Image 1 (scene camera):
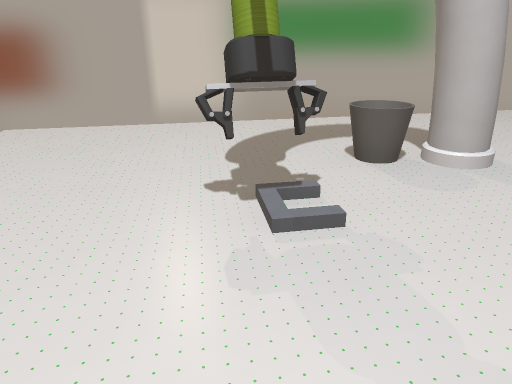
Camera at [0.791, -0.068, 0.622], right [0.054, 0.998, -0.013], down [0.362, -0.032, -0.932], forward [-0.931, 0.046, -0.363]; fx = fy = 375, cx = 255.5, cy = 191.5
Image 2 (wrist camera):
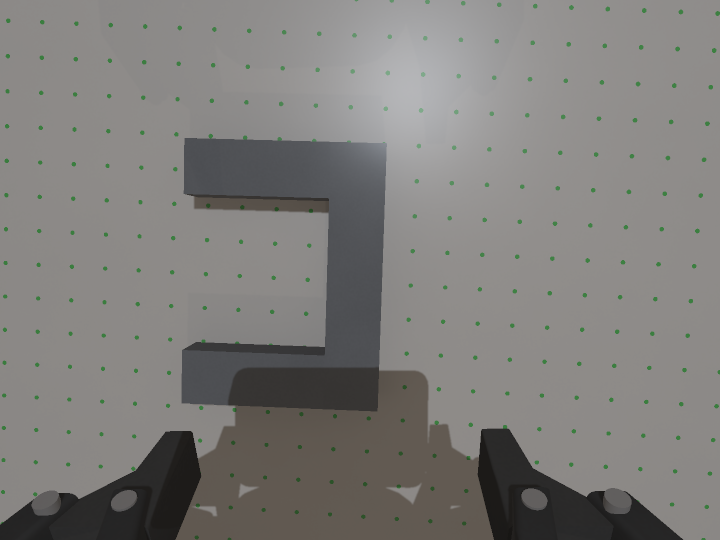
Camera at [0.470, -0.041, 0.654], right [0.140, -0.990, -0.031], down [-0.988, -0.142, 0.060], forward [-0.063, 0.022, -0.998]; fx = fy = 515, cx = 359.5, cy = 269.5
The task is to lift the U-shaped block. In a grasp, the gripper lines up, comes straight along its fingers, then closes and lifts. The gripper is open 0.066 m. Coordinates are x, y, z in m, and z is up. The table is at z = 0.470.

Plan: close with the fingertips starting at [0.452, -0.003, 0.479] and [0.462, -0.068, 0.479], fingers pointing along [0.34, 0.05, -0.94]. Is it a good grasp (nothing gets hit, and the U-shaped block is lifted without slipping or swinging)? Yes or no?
Yes
